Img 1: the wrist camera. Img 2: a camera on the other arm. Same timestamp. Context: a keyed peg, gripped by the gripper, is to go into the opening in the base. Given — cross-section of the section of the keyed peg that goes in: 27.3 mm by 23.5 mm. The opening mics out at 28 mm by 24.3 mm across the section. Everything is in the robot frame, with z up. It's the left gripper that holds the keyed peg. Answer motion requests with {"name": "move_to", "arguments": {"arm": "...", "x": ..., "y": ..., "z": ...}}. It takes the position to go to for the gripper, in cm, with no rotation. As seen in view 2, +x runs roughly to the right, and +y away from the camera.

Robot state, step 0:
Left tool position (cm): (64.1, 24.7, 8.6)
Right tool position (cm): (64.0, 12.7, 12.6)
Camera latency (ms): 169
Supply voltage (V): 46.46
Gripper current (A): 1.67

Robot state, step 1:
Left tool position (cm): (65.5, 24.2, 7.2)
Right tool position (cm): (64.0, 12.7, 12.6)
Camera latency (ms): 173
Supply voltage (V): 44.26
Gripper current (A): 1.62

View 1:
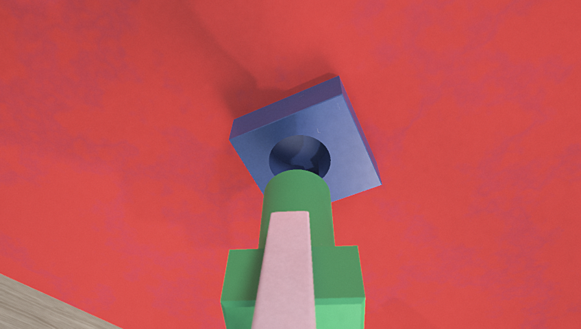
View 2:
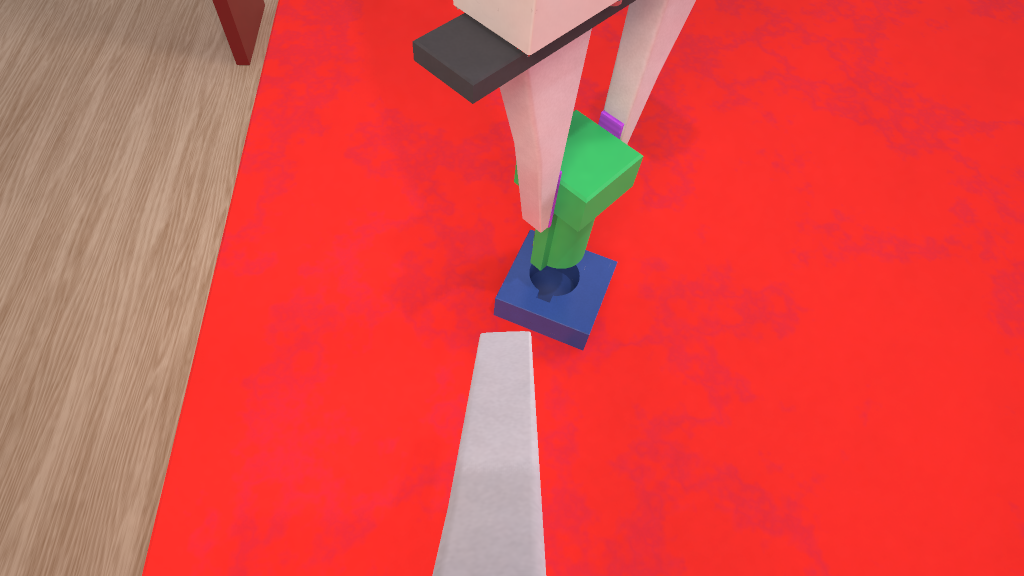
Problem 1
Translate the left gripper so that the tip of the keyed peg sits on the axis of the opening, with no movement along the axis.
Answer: {"name": "move_to", "arguments": {"arm": "left", "x": 65.6, "y": 24.2, "z": 7.2}}
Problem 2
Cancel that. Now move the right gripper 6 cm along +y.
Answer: {"name": "move_to", "arguments": {"arm": "right", "x": 64.0, "y": 18.7, "z": 12.6}}
